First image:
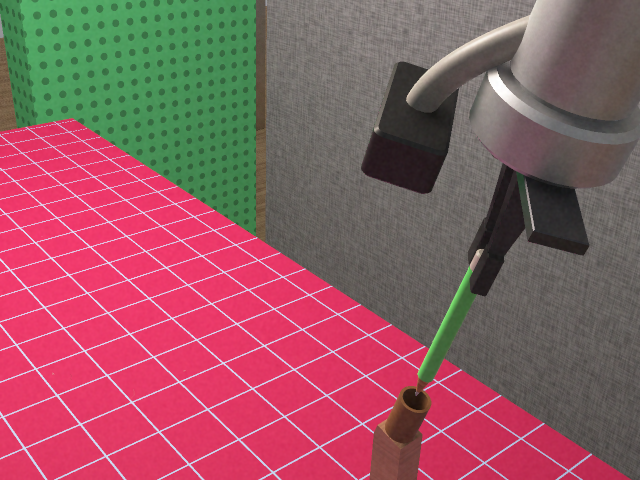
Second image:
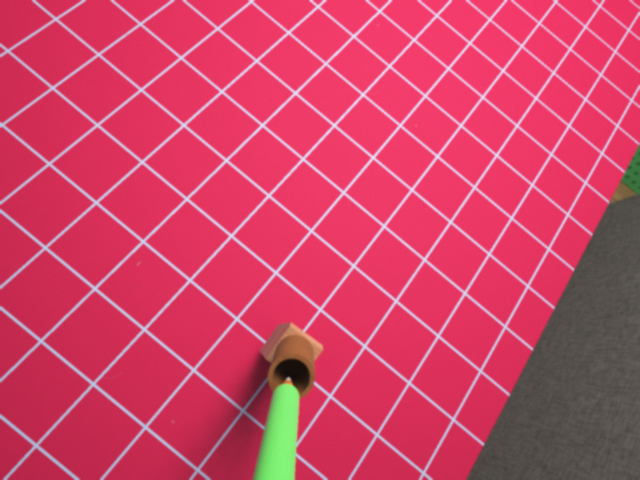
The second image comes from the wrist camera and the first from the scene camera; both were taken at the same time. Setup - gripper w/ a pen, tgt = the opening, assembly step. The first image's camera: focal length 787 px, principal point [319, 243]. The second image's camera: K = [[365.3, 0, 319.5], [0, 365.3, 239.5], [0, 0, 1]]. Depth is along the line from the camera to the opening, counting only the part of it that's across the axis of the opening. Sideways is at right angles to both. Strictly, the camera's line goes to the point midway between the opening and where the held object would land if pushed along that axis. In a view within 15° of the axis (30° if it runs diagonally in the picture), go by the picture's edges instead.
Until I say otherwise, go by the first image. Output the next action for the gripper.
It's lined up and straight, so push it straight in.
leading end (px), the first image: [416, 395]
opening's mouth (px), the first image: [415, 399]
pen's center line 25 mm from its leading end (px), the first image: [430, 366]
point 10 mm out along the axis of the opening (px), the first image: [421, 388]
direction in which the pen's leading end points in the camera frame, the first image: [-0.23, 0.74, 0.63]
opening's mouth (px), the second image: [291, 377]
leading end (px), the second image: [288, 378]
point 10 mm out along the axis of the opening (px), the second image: [290, 387]
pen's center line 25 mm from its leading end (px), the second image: [284, 408]
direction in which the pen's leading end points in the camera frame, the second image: [-0.03, 0.00, 1.00]
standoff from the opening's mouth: 4.3 mm
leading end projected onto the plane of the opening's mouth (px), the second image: [289, 374]
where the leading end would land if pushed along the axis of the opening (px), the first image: [413, 399]
